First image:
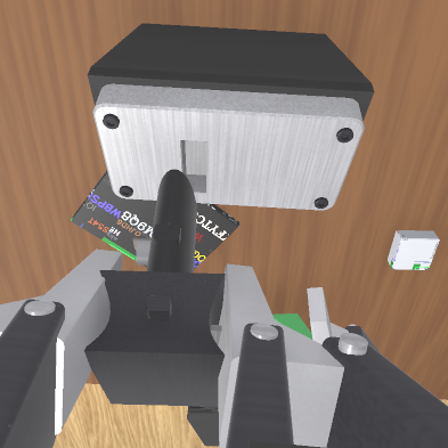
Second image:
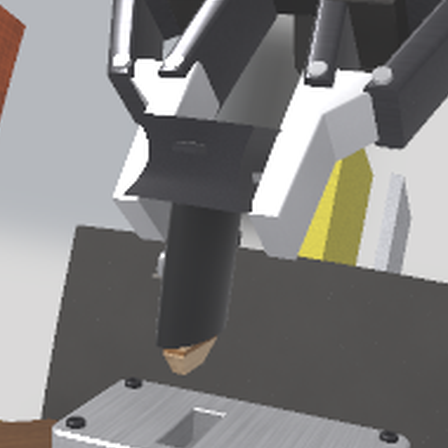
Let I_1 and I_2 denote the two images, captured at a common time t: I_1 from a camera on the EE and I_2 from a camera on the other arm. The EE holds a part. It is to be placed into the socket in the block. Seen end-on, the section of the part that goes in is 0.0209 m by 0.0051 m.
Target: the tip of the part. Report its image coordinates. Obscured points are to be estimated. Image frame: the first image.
(179, 190)

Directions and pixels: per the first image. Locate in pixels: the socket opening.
(194, 169)

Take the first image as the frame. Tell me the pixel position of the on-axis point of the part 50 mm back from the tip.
(163, 346)

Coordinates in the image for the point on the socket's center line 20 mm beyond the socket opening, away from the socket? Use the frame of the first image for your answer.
(189, 215)

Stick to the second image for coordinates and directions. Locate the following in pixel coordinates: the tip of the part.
(188, 367)

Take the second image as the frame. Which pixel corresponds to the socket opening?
(191, 427)

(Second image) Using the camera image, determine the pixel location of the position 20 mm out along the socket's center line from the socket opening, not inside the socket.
(197, 348)

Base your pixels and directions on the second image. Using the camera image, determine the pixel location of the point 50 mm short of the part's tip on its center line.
(215, 157)

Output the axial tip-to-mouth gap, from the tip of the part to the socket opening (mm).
13.5 mm

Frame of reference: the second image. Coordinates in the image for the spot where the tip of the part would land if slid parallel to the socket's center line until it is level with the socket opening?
(184, 419)

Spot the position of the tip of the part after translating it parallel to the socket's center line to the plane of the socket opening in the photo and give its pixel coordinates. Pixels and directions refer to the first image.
(184, 159)

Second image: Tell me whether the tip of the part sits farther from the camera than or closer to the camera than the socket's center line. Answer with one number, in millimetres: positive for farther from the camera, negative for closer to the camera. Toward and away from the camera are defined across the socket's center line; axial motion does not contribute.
4.9

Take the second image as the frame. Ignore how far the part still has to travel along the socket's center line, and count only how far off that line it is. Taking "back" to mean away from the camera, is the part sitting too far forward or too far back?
too far back

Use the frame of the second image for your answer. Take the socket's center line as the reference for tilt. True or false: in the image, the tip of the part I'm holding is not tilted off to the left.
False

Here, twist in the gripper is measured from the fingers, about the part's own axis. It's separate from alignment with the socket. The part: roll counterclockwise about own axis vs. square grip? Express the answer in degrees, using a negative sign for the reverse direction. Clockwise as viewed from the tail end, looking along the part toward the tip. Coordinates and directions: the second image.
4

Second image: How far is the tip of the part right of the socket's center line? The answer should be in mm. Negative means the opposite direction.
-1.7

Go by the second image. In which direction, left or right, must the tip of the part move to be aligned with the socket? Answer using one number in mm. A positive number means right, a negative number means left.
1.7
